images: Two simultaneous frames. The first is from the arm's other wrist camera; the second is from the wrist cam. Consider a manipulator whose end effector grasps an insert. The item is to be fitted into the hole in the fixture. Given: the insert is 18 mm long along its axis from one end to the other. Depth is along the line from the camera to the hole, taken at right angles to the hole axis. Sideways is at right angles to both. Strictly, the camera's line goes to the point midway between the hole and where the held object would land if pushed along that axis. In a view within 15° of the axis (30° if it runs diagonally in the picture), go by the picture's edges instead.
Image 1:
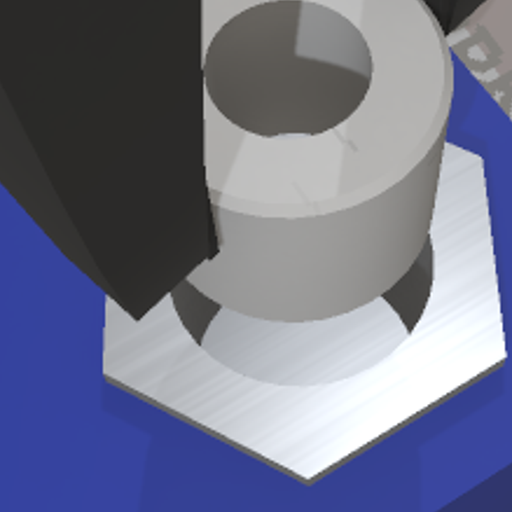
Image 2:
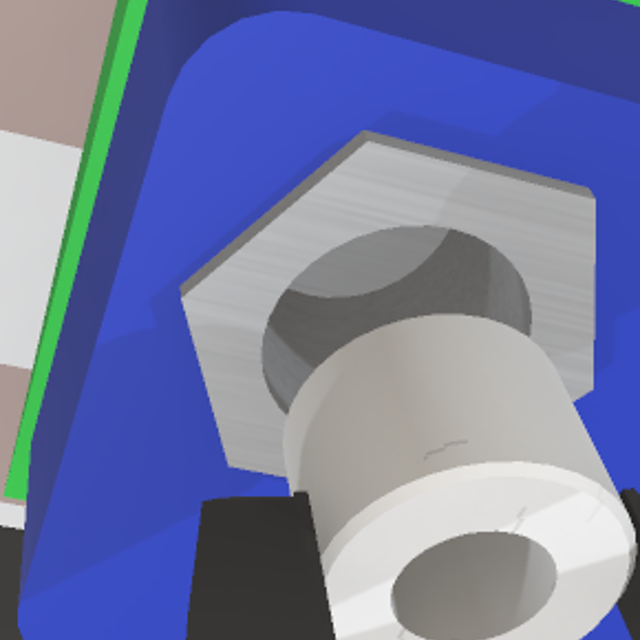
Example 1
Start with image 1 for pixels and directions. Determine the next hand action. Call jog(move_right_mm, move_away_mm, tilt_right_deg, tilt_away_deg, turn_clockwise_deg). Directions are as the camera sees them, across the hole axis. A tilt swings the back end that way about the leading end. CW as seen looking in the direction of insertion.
jog(0.2, -0.2, 0, 0, 0)
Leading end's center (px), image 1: (294,193)
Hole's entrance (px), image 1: (300,260)
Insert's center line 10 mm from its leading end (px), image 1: (290,127)
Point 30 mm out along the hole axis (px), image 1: (289,61)
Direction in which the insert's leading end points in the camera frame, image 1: [0.02, 0.47, 0.88]
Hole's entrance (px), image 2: (395,345)
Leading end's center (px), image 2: (421,431)
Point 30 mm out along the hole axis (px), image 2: (476,597)
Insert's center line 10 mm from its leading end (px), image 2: (448,515)
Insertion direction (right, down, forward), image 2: [-0.02, -0.68, 0.73]
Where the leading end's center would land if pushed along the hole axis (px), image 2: (394,348)
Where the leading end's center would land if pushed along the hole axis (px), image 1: (297,258)
